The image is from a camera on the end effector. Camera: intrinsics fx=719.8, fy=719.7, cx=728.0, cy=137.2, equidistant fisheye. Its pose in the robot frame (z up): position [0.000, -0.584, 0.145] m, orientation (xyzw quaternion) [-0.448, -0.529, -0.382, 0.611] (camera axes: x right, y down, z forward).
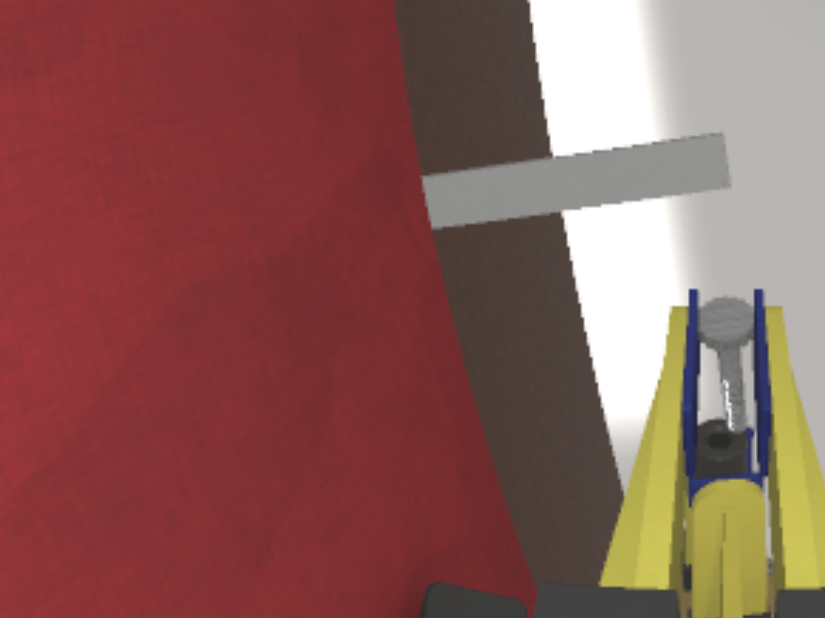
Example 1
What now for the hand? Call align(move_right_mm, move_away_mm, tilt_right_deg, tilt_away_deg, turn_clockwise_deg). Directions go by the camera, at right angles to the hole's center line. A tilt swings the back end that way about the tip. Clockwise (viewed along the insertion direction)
align(-4.2, 5.5, 4, 9, 0)

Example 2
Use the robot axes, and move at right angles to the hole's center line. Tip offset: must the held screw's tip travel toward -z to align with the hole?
yes

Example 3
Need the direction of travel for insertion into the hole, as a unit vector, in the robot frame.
[0.73, 0.67, -0.11]

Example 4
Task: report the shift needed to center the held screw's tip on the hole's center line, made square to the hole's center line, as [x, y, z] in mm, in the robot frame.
[-4.3, 4.0, -3.6]

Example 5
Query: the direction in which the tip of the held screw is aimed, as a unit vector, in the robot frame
[0.63, 0.78, -0.03]

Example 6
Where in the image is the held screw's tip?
(736, 424)

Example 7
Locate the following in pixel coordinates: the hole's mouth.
(719, 437)

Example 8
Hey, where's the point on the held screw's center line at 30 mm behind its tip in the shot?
(728, 343)

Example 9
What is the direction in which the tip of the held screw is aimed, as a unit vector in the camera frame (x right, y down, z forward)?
[0.07, 0.83, 0.55]

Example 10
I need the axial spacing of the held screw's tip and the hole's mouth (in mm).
10.8 mm

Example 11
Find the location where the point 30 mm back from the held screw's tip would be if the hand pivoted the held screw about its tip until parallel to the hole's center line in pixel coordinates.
(737, 327)

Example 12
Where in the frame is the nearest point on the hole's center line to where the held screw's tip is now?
(718, 408)

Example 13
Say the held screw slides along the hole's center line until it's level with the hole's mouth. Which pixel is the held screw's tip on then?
(736, 454)
